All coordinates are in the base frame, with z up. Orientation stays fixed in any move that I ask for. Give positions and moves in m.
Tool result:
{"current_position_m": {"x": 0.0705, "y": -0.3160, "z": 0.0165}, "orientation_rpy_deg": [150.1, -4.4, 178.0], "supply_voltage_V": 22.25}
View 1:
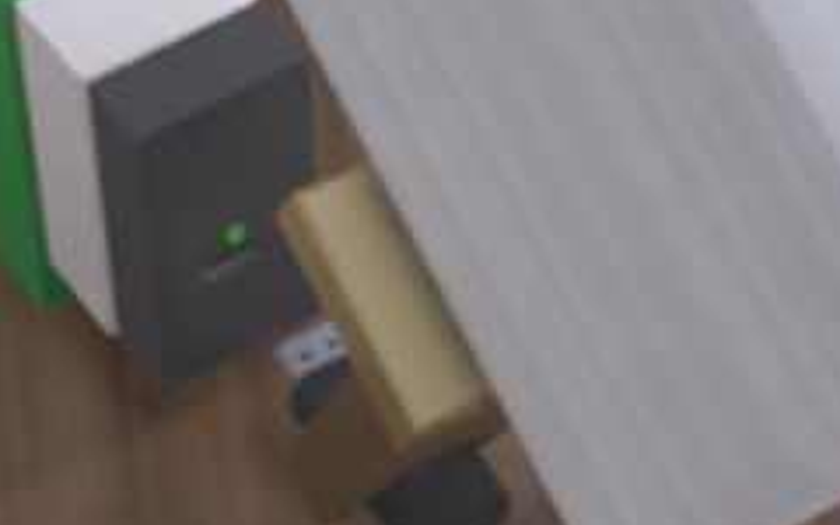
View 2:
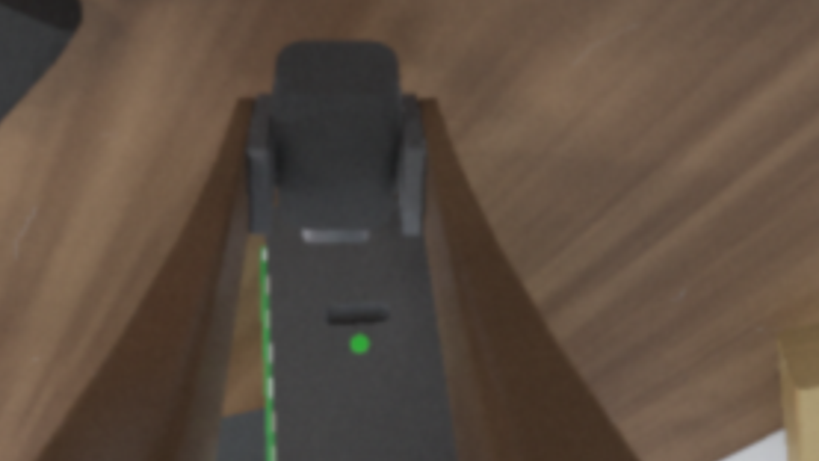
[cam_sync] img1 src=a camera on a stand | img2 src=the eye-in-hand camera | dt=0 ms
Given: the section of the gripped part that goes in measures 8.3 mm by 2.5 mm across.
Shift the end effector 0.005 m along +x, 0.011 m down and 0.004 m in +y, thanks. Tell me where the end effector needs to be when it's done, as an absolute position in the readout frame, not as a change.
{"x": 0.0755, "y": -0.3120, "z": 0.0055}
